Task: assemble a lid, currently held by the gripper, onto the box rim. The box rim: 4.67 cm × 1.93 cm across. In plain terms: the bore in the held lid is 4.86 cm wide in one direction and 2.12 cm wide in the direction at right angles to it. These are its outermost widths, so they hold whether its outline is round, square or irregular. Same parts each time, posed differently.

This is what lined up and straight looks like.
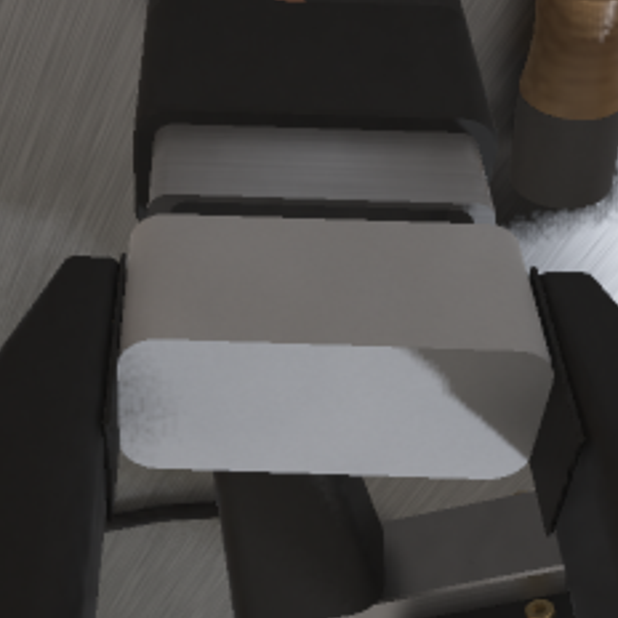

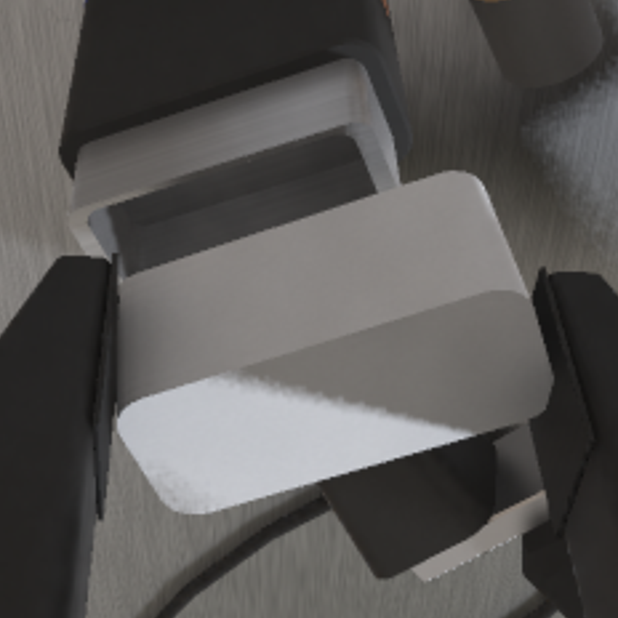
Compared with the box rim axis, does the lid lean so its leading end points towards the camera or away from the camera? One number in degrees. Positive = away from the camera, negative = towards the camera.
1.1
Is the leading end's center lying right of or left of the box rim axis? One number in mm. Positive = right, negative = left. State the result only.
10.4
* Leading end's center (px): (311, 284)

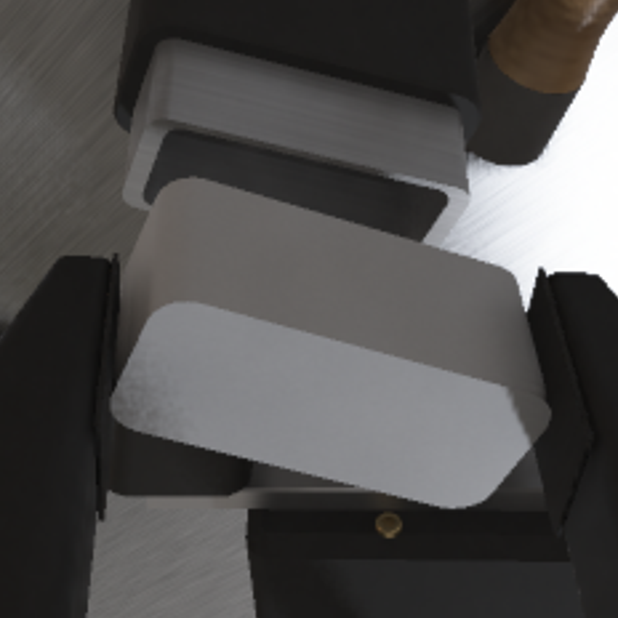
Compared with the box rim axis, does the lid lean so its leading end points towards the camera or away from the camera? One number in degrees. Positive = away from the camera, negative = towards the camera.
9.8
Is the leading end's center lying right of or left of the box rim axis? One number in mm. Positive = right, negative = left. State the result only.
3.6
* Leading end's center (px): (319, 283)

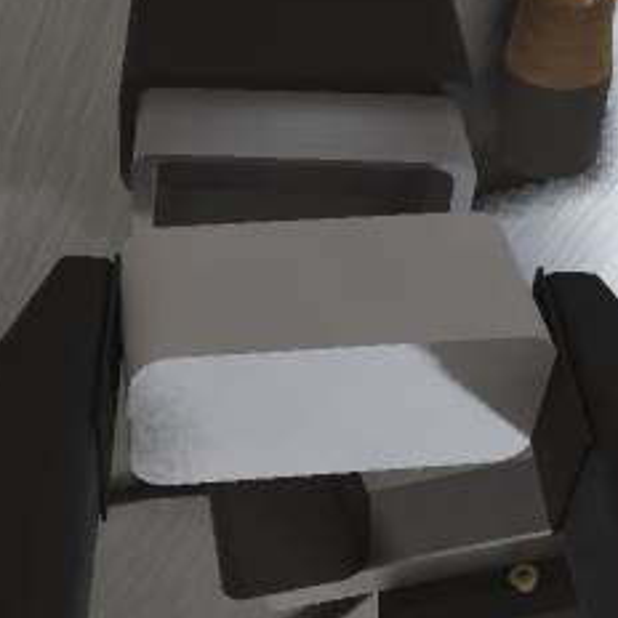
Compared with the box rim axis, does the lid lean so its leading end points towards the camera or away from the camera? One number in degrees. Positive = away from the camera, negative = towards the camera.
-1.8
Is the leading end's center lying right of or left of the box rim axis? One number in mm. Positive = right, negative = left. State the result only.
0.6
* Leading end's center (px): (308, 283)

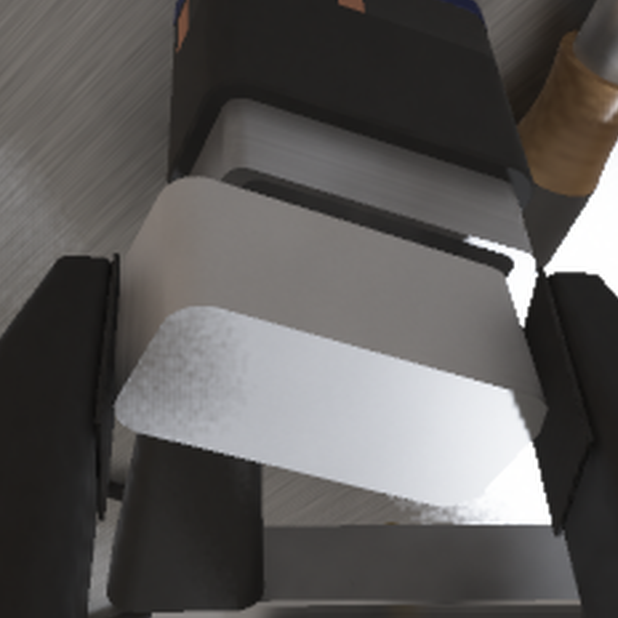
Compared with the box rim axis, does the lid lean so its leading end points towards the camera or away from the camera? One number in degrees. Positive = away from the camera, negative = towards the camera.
-1.5
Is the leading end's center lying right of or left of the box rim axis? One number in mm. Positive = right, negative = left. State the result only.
-6.5
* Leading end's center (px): (314, 282)

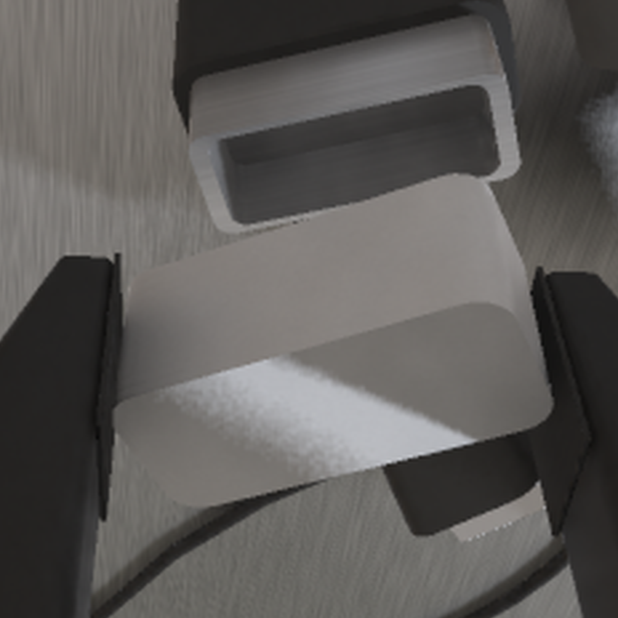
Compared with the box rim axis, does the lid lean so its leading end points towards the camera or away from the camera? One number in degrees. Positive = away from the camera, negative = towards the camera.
-0.7
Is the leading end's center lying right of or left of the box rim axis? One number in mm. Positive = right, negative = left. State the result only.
-6.1
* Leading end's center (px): (322, 283)

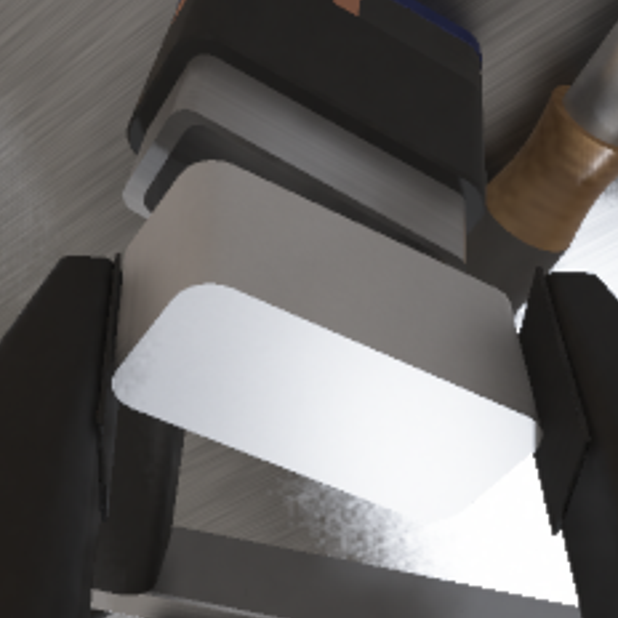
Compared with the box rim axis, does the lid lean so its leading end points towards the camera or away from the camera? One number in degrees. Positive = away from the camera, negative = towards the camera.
-4.6
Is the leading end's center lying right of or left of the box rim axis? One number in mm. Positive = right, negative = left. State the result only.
4.7
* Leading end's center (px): (319, 283)
